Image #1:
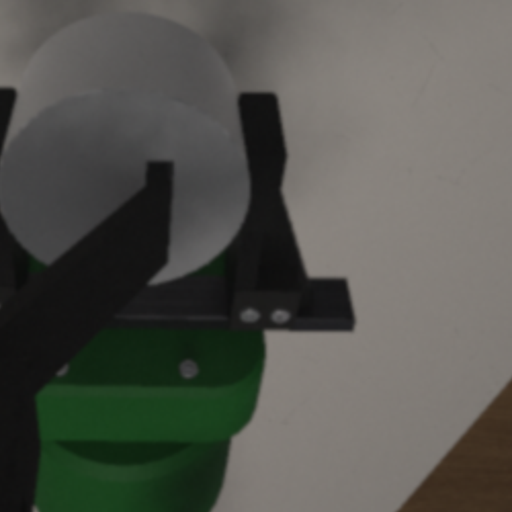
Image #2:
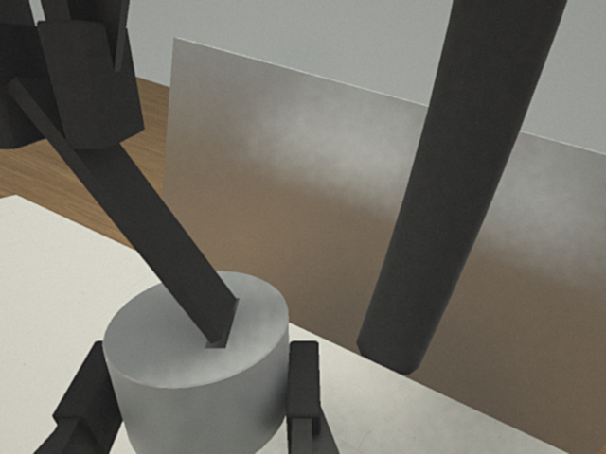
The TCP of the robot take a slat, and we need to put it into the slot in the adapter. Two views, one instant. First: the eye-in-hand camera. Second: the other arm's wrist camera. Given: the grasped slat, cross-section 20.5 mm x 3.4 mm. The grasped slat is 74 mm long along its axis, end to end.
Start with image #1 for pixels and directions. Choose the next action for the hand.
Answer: Swing the slat's back end 31° right and 8° farther from the camera, pivoting on its tip. Shift the slat 1.0 mm left and 2.2 mm closer to the camera. Then slide it straight in.
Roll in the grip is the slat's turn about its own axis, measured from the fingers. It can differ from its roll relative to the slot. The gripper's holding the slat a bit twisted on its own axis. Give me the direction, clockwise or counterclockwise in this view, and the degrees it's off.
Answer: Clockwise, 2°
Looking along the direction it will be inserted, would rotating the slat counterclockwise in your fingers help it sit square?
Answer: Yes
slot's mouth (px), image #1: (158, 204)
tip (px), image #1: (163, 219)
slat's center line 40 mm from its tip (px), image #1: (43, 330)
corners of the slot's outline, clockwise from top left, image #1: (146, 160), (174, 161), (170, 245), (144, 245)
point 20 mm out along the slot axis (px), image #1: (159, 273)
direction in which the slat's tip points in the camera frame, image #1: [0.52, -0.35, 0.78]
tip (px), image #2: (225, 320)
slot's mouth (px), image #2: (223, 321)
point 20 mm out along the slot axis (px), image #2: (216, 261)
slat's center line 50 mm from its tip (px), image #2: (109, 170)
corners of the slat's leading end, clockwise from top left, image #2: (228, 304), (237, 299), (222, 338), (211, 344)
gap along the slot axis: 2.1 mm
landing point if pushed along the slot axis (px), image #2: (226, 325)
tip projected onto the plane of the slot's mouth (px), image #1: (163, 212)
